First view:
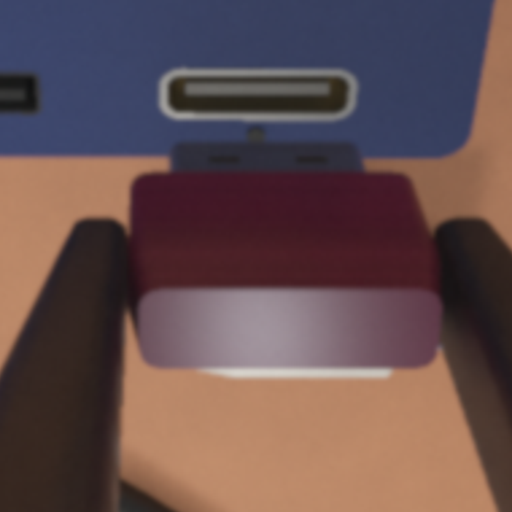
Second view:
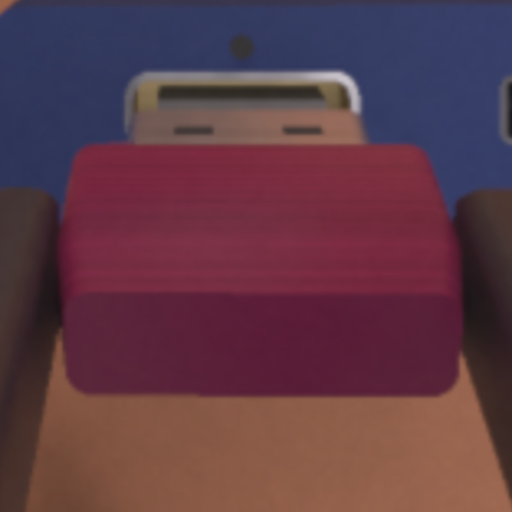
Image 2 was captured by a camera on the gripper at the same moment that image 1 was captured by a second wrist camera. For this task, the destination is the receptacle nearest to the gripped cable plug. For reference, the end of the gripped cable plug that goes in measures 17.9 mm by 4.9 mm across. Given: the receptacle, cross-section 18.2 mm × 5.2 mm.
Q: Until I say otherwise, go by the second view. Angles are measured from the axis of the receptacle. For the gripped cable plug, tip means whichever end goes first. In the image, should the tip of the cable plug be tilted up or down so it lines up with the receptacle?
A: down
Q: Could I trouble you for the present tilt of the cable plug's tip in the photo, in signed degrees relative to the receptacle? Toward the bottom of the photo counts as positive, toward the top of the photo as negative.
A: -15°
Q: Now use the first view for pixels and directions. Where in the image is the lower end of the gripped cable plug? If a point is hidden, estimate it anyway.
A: (264,163)
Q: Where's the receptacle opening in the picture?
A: (257,94)
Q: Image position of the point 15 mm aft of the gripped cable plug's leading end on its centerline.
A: (278,255)
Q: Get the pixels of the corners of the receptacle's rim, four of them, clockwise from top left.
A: (167,74), (351,75), (346,114), (167,113)
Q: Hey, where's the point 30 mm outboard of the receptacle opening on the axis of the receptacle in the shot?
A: (278,347)
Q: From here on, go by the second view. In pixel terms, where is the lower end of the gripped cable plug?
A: (246,137)
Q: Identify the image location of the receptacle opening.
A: (241,110)
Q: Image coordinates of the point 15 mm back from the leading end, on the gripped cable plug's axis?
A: (254,249)
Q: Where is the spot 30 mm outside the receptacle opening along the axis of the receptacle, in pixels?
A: (262,213)
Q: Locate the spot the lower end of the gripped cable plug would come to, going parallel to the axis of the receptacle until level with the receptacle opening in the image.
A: (241,111)
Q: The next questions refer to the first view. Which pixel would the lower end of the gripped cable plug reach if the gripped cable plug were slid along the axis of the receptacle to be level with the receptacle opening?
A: (258,93)
